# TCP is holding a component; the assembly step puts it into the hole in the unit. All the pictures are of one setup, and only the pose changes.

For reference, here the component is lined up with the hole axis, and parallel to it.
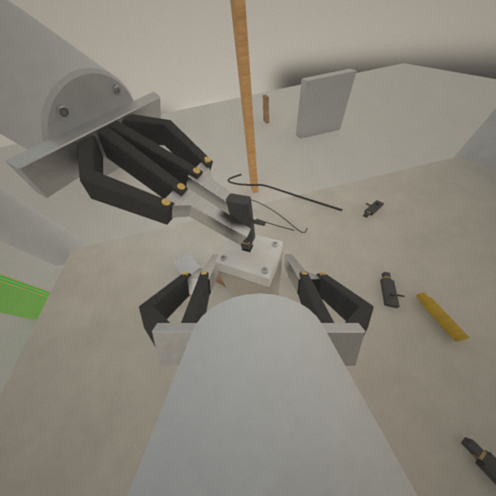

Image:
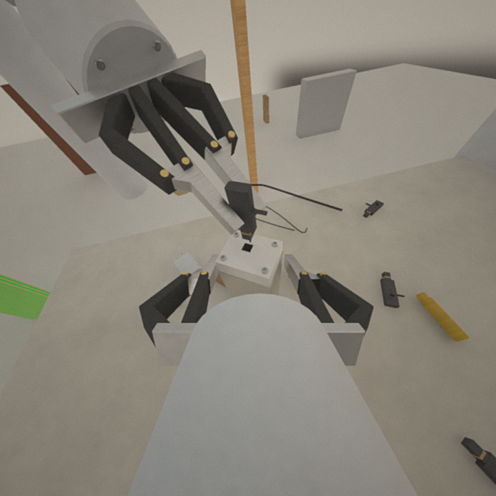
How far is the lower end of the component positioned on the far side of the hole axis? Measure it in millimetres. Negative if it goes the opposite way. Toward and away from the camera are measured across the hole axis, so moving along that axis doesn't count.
2.3

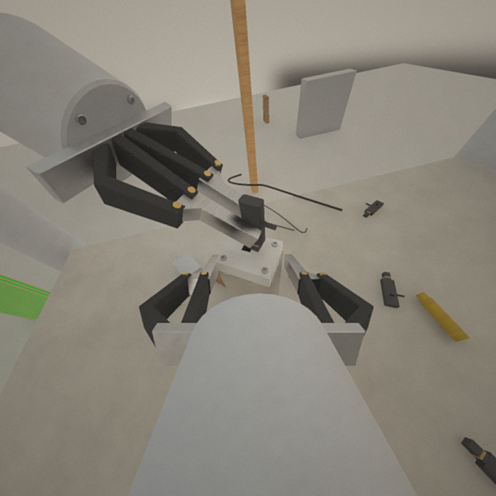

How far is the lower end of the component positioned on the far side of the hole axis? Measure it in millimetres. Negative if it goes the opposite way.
-3.5

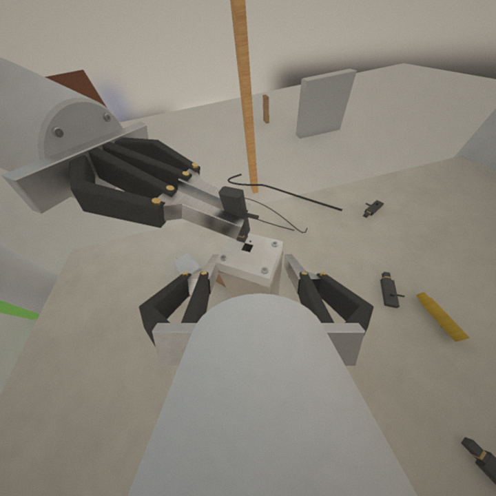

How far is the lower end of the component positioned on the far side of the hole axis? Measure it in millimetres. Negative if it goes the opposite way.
5.9

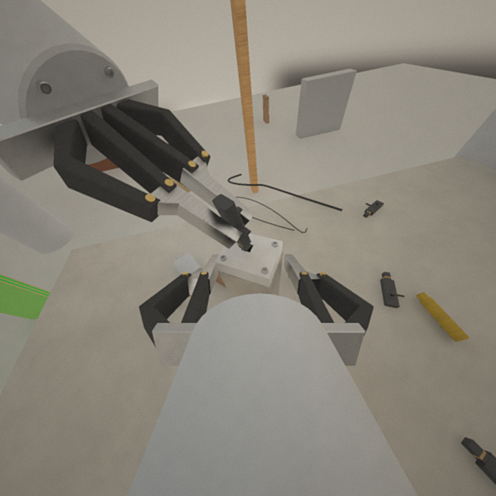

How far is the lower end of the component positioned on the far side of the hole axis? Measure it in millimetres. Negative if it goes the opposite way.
-3.5

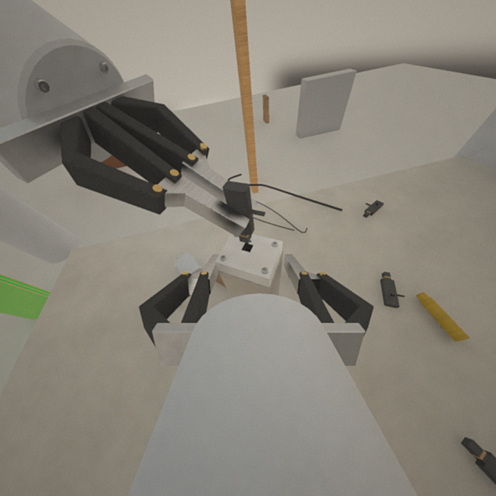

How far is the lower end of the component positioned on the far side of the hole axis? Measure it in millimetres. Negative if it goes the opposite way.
0.0

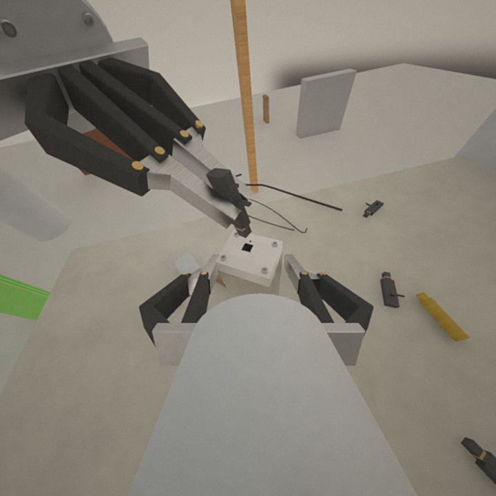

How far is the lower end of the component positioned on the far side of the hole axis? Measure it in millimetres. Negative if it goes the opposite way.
-2.5

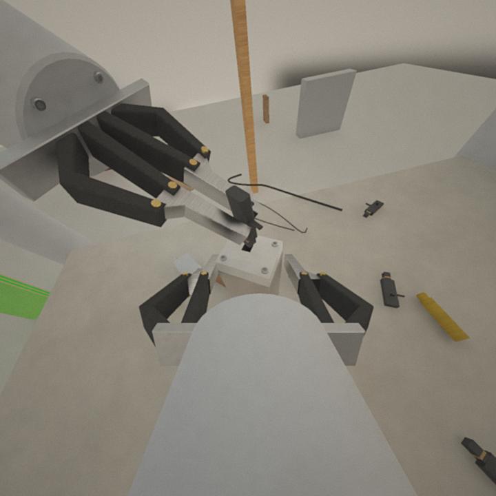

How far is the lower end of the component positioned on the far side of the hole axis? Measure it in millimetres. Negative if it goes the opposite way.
-3.5
